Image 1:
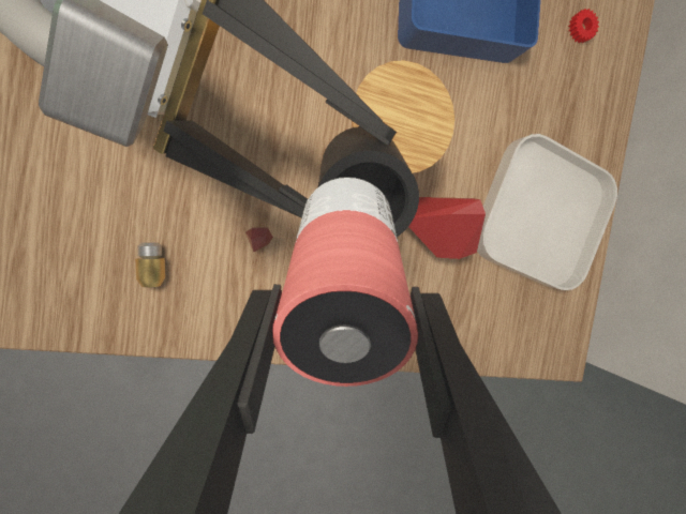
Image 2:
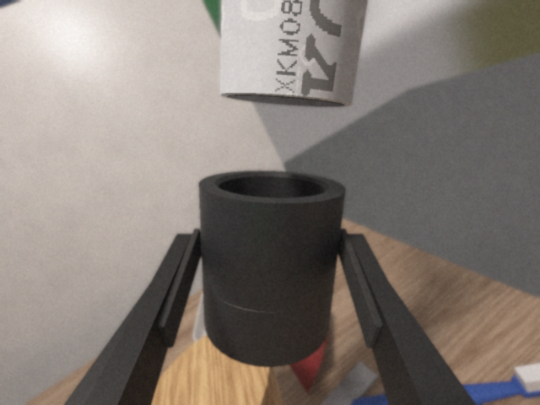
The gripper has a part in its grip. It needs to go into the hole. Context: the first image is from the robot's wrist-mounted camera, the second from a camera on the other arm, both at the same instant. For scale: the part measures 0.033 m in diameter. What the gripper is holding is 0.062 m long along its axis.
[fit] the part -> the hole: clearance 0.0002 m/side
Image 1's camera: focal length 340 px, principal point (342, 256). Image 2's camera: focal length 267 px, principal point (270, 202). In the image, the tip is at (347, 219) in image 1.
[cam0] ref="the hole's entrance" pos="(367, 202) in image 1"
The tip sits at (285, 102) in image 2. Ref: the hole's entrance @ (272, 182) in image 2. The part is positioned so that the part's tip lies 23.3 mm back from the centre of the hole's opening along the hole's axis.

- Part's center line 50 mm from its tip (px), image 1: (345, 309)
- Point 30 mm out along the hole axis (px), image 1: (373, 234)
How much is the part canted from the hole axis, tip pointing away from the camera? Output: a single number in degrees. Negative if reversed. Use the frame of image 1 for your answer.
-1
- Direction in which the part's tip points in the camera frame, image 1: [0.02, -0.55, 0.84]
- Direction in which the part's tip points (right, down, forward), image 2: [-0.07, 0.95, 0.30]
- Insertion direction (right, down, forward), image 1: [-0.01, -0.53, 0.85]
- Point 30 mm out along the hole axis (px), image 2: (276, 79)
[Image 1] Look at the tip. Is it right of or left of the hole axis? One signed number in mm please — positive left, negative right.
9
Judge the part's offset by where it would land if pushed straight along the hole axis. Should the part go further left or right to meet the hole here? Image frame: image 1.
right
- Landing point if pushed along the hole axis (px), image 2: (280, 190)
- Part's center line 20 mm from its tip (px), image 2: (293, 11)
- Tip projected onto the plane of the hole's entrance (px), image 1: (346, 196)
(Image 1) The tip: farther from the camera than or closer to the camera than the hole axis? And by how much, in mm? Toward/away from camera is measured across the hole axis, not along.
Closer, 4 mm
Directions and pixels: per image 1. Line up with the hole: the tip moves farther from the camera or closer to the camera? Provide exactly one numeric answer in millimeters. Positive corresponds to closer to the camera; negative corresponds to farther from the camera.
-4
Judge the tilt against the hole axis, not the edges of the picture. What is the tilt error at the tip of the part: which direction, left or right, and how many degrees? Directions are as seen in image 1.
Right, 2°
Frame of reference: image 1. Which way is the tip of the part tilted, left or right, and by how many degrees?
Right, 2 degrees
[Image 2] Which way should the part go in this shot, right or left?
It should go left.
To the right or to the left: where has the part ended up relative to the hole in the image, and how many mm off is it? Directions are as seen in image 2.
To the right, 3 mm
